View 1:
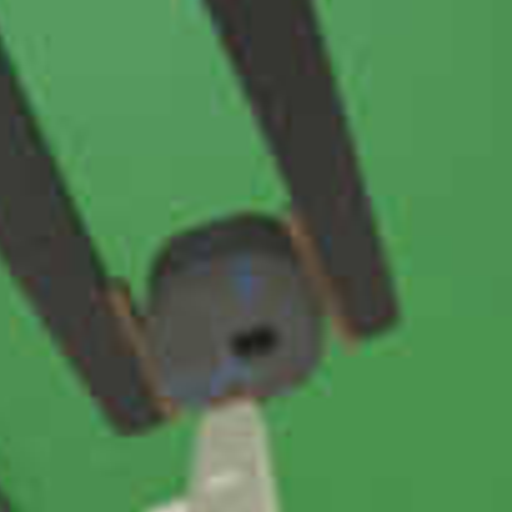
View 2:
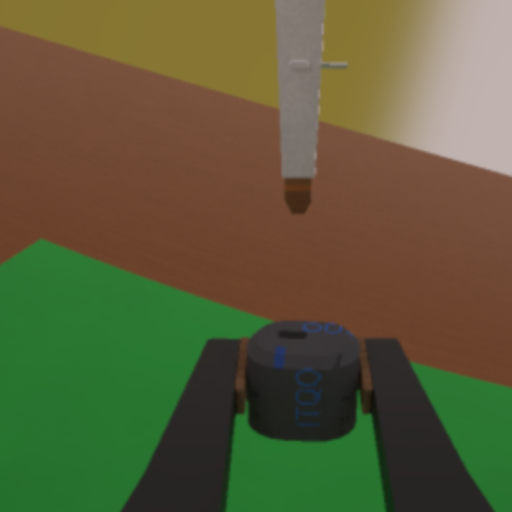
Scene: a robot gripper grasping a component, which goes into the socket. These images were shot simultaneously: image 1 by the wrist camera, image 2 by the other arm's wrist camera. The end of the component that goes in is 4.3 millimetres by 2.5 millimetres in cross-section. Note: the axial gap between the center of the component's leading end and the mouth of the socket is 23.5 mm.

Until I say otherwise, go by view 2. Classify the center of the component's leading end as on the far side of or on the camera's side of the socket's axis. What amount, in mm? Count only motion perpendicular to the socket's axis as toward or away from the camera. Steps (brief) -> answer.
View 2: tip at (298, 212), socket at (292, 334)
View 1: tip at (232, 395), socket at (255, 343)
Let g be the gap along the axis, d the offset away from view 2's camera, and s the offset to the right in view 2
s ≈ 0.8 mm
In view 2 it looks 19.1 mm out along the axis: 0.9 g + 0.43 d = 19.1
In view 1 it looks 4.9 mm out along the axis: 0.37 g + 0.87 d + 0.33 s = 4.9
Solving: g = 23.4 mm, d = -4.6 mm
So: 4.6 mm to the camera's side

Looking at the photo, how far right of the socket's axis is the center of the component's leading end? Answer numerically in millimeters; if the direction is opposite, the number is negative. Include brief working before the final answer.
Tip at (298, 212), socket at (292, 334)
Gap along the axis ≈ 23.5 mm
Pushed straight in, it lands at (296, 346)
Its miss has a component of 4.5 px right
Scale that way ≈ 5.93 px/mm
Offset = 4.5 / 5.93 = 0.8 mm
So: 0.8

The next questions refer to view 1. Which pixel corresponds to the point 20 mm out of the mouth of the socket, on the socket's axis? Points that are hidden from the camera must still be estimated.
(258, 418)

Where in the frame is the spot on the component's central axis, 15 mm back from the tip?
(232, 462)

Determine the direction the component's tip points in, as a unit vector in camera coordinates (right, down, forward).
[0.01, -0.22, 0.98]

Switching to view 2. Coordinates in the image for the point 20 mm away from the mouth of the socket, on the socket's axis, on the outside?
(293, 225)

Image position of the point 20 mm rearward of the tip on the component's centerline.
(299, 86)

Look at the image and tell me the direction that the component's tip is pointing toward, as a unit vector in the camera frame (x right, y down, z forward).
[-0.01, 0.99, 0.11]

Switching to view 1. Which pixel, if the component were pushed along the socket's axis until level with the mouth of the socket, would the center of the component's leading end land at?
(231, 308)

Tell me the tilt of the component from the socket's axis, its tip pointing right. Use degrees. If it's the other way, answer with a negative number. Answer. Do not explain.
0
